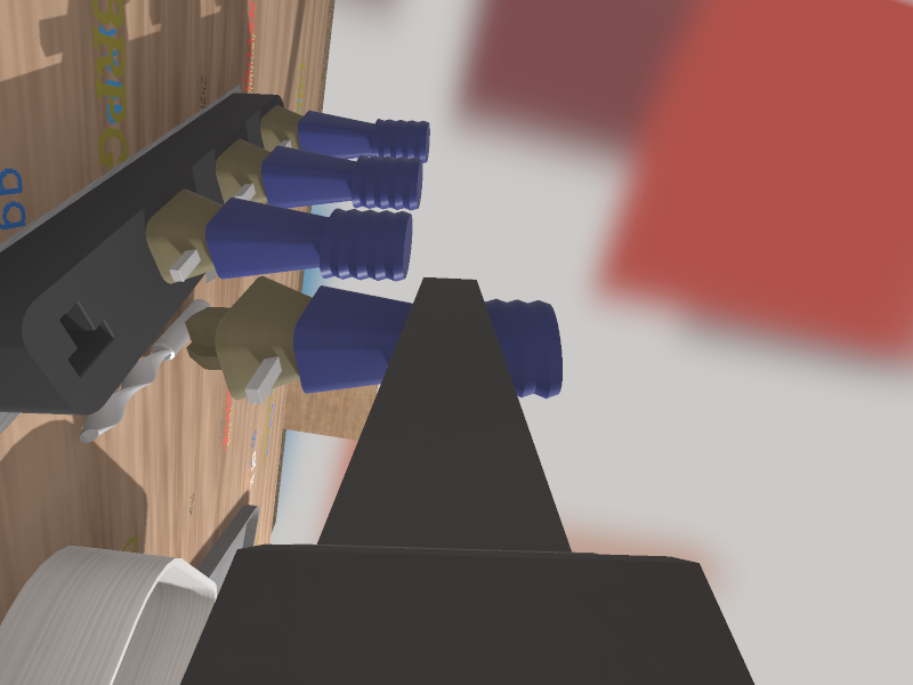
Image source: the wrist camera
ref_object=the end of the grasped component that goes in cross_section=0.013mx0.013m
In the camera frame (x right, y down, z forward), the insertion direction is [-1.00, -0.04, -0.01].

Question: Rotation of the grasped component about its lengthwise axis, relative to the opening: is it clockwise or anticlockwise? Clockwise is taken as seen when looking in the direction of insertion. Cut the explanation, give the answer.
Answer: clockwise
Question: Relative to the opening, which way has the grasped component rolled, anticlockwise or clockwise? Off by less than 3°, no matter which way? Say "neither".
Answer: clockwise
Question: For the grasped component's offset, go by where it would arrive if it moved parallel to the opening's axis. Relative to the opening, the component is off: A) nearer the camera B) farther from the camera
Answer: B
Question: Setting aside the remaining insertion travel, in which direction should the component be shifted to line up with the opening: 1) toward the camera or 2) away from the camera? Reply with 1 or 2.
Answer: 1
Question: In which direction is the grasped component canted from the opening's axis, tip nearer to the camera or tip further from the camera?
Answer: further
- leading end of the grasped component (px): (193, 333)
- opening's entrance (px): (84, 334)
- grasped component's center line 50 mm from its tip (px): (388, 340)
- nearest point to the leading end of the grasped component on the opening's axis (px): (188, 338)
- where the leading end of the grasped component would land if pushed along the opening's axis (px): (90, 329)
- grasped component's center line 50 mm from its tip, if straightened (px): (389, 341)
